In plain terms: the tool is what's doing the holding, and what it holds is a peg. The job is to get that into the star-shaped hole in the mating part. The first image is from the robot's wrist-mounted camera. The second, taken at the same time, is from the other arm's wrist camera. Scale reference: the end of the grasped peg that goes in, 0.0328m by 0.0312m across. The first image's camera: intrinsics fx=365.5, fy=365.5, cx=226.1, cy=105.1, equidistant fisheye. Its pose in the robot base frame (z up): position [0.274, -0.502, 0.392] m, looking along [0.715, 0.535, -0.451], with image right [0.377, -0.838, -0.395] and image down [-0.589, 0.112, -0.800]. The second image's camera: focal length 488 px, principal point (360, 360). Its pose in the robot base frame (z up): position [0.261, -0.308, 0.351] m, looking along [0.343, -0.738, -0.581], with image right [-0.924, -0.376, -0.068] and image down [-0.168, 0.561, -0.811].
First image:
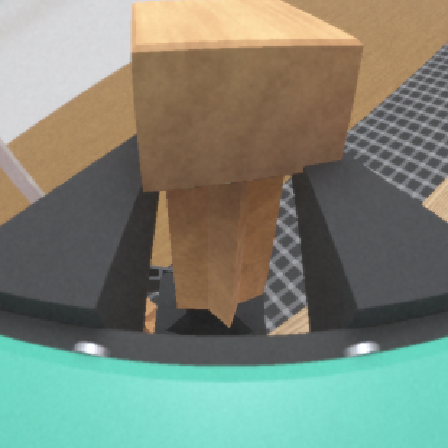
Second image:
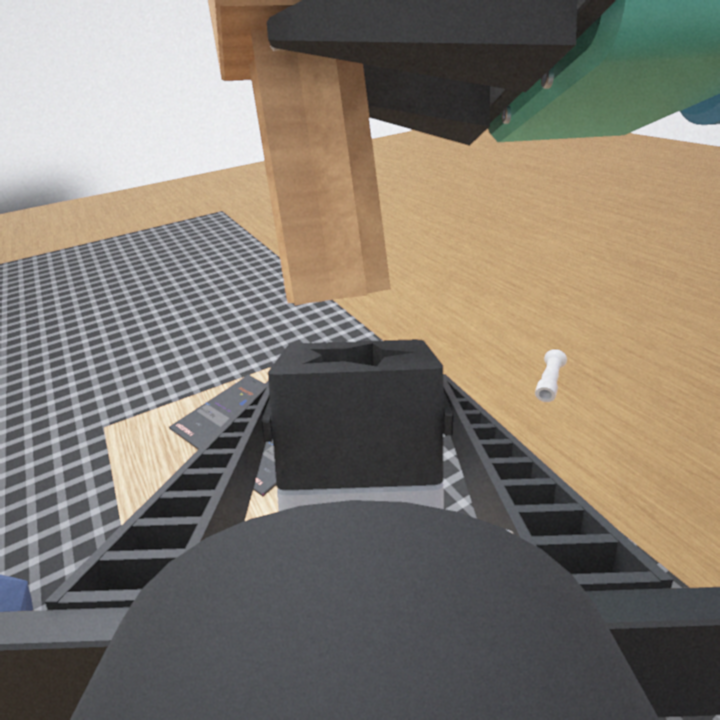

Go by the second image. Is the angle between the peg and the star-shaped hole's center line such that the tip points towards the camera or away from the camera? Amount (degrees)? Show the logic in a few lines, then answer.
Tip at (336, 297)
50 mm back along its center line: (311, 121)
If it were straight, that would be at (328, 118)
The difference has a component of 1.8 px away from the camera
At about 0.97 px/mm, that's 1.8 / 0.97 = 1.9 mm
Its tail end leans asin(1.9 / 50) = 2° that way, so its tip points towards the camera
Answer: towards, 2°
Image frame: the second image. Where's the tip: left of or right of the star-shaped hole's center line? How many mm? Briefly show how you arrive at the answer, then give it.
Tip at (336, 297), star-shaped hole at (355, 354)
Gap along the axis ≈ 17.0 mm
Pushed straight in, it lands at (339, 352)
Its miss has a component of 16.5 px left
Scale that way ≈ 3.27 px/mm
Offset = 16.5 / 3.27 = 5.0 mm
Answer: left, 5.0 mm
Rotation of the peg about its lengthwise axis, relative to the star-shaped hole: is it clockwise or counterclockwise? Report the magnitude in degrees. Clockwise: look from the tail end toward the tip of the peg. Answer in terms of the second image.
counterclockwise, 14°
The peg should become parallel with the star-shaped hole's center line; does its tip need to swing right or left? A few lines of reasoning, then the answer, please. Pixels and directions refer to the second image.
Tip at (336, 297)
50 mm back along its center line: (311, 121)
If it were straight, that would be at (328, 118)
The difference has a component of 17.9 px left
At about 3.55 px/mm, that's 17.9 / 3.55 = 5.0 mm
Its tail end leans asin(5.0 / 50) = 6° that way, so its tip points right
Answer: left
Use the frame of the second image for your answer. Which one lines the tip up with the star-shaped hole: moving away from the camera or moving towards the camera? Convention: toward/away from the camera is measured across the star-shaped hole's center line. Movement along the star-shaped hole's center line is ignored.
towards
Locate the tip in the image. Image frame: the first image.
(218, 290)
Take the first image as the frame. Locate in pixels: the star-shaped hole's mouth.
(210, 320)
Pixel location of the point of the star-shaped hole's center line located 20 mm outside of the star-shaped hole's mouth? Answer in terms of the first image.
(208, 298)
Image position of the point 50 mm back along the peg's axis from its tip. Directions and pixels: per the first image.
(222, 190)
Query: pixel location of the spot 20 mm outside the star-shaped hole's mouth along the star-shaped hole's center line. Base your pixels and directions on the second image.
(353, 287)
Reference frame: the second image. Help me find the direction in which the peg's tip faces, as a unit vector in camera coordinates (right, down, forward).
[0.14, 0.97, 0.18]
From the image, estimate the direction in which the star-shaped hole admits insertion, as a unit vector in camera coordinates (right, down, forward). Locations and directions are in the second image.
[0.03, 0.98, 0.21]
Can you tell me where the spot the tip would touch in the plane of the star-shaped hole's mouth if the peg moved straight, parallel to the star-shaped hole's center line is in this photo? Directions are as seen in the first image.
(219, 309)
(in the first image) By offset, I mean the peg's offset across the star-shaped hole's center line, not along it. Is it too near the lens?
No
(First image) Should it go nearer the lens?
Yes
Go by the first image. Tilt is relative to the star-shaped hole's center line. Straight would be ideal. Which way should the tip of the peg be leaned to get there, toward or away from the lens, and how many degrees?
Away from the lens, 6°
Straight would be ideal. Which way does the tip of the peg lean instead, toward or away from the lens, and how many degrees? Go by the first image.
Toward the lens, 6°
